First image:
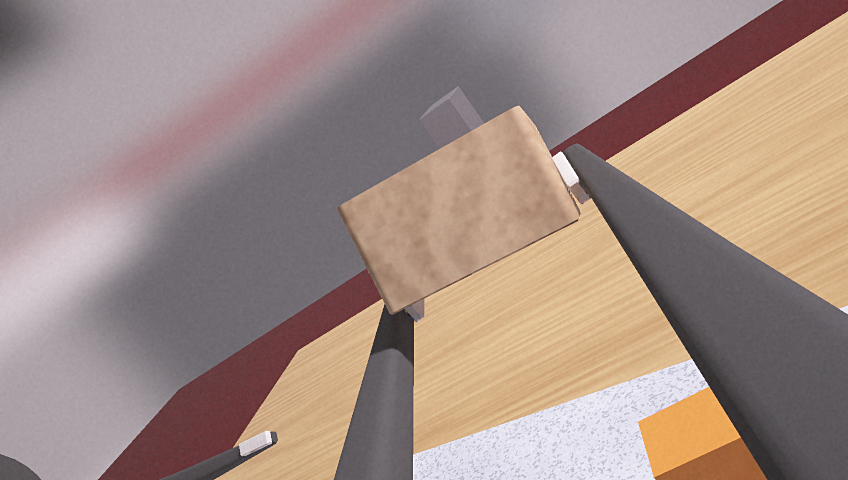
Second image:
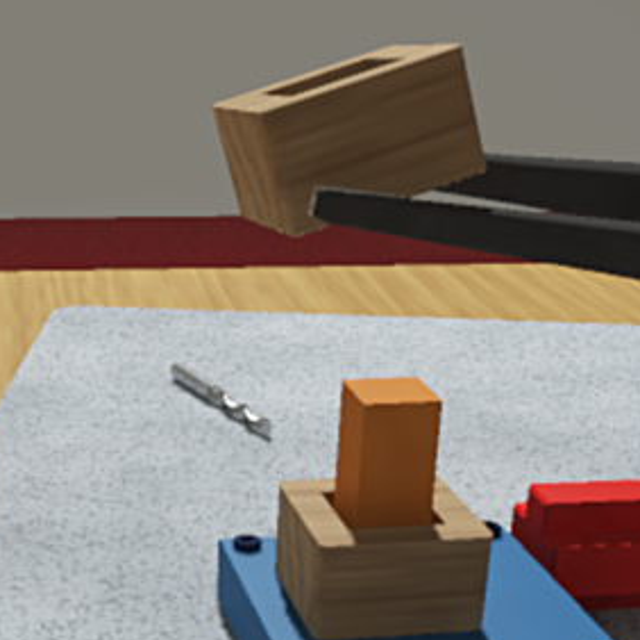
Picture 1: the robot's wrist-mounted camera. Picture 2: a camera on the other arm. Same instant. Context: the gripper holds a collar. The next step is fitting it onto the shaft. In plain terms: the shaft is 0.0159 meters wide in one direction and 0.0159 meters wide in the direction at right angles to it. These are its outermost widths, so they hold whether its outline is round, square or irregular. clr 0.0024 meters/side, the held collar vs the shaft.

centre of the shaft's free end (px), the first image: (685, 428)
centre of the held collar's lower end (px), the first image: (495, 259)
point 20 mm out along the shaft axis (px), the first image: (626, 343)
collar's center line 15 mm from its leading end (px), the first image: (458, 189)
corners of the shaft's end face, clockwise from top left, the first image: (637, 421), (715, 383), (742, 436), (653, 477)
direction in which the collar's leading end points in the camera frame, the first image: [0.46, 0.89, -0.05]
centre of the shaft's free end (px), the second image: (391, 389)
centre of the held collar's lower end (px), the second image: (358, 195)
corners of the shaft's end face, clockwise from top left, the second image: (341, 379), (417, 376), (443, 400), (364, 404)
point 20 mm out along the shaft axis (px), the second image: (399, 289)
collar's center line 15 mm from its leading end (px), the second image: (338, 110)
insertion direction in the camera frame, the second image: [-0.01, 0.90, 0.43]
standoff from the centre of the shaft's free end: 40.7 mm
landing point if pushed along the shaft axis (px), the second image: (343, 414)
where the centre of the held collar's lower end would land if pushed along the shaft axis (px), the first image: (609, 416)

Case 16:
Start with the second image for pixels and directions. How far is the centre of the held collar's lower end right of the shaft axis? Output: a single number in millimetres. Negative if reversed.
-8.9

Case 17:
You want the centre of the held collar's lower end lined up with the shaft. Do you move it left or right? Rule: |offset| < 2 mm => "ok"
right

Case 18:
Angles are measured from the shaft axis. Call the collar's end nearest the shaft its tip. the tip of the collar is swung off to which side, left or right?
right

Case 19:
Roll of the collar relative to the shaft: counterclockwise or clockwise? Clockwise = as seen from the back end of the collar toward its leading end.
counterclockwise

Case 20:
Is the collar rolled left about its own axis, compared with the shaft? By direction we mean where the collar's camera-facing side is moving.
no

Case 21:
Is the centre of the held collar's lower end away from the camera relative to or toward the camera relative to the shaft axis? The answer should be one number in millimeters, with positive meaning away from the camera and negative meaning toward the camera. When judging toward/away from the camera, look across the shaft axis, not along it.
-16.9

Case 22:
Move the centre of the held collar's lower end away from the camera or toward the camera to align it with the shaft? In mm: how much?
16.9 mm away
